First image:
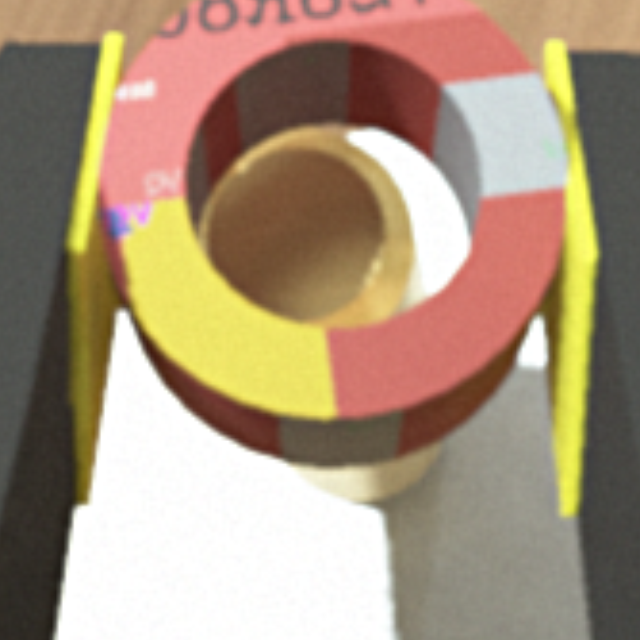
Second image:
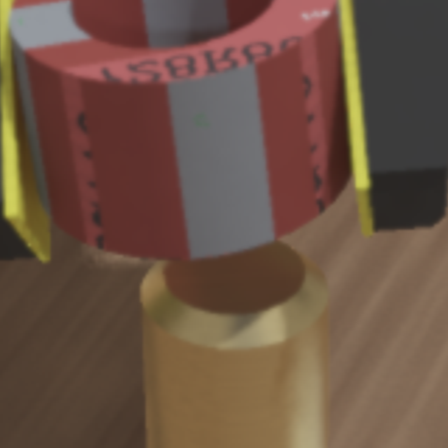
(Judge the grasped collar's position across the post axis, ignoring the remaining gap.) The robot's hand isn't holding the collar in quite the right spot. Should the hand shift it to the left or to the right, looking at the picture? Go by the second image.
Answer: It should shift it to the right.
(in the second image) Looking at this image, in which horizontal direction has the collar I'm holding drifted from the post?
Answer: To the left.
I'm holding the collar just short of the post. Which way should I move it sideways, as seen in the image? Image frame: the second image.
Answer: Right.
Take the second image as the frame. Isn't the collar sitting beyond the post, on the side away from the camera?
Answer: Yes
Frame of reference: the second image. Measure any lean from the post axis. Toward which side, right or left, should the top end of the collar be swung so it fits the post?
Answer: right
